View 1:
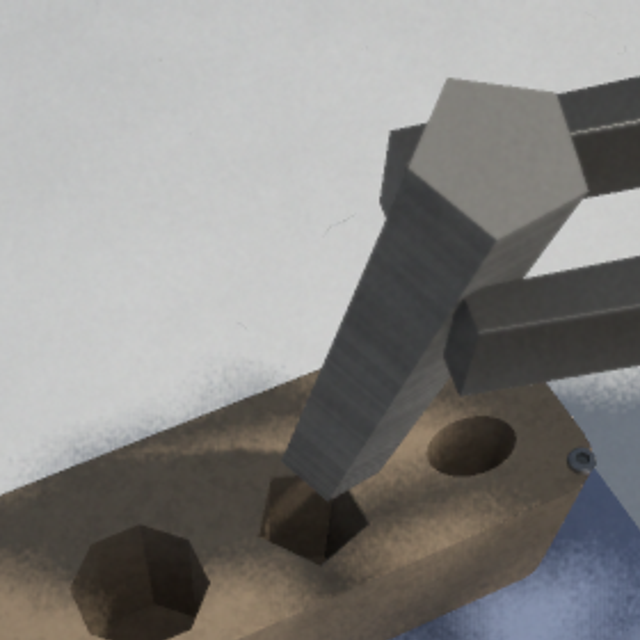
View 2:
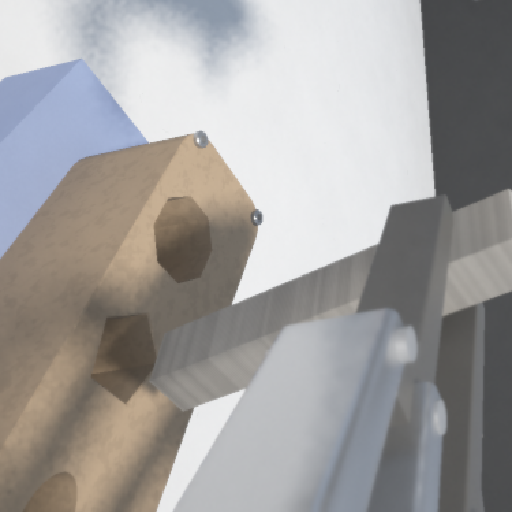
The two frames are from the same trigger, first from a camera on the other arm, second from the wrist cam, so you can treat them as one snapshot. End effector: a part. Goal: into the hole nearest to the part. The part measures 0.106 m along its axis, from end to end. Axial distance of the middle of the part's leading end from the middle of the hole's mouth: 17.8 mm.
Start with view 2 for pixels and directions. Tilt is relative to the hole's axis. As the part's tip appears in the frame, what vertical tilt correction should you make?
Tip tilted up
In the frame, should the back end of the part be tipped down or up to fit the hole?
down
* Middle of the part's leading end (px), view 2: [184, 367]
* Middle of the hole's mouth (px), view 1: [311, 513]
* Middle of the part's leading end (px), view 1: [331, 451]
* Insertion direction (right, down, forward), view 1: [0.01, 0.45, 0.89]
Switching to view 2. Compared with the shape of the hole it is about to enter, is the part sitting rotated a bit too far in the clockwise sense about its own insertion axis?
Yes
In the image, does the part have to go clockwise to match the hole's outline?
No.
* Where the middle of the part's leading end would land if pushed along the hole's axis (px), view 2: [126, 377]
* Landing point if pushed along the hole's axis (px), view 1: [325, 494]
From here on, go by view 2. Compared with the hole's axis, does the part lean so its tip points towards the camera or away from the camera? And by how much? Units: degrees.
Away, 12.1°
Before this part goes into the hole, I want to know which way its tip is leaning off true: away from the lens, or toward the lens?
Away from the lens
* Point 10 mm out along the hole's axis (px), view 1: [313, 490]
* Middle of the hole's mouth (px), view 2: [128, 354]
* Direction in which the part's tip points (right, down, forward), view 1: [-0.09, 0.22, 0.97]
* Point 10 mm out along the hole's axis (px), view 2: [160, 348]
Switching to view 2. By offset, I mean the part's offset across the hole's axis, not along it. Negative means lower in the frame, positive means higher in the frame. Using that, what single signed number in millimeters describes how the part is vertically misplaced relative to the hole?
-6.0 mm
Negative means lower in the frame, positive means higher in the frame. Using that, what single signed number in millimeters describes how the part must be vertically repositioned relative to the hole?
+6.0 mm
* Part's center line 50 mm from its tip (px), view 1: [385, 354]
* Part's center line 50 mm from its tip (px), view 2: [330, 310]
